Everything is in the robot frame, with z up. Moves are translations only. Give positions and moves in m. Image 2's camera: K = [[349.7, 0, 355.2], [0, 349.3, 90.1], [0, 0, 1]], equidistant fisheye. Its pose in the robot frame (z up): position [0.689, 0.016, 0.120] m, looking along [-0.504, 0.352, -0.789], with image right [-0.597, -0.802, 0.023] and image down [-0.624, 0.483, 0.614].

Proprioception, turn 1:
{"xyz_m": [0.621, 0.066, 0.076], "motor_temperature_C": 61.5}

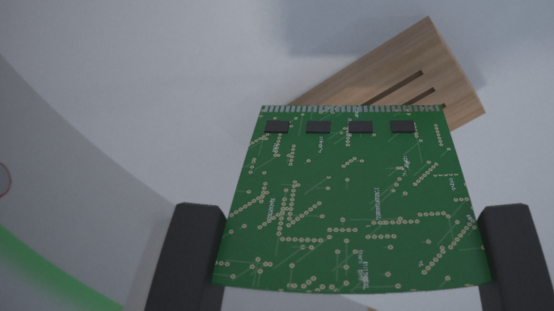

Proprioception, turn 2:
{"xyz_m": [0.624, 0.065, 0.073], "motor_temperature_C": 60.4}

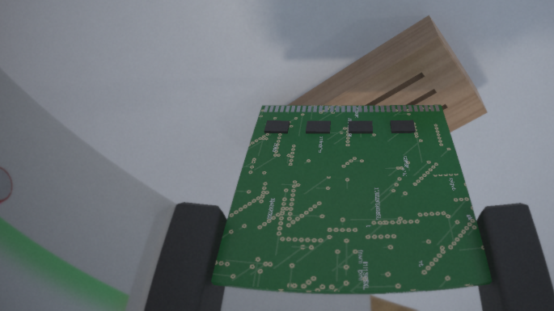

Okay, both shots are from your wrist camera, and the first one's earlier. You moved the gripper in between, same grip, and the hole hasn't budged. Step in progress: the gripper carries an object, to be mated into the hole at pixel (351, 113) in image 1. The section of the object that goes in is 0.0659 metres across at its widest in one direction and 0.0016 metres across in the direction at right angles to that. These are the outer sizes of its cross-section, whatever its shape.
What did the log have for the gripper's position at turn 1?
[0.621, 0.066, 0.076]
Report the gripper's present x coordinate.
0.624
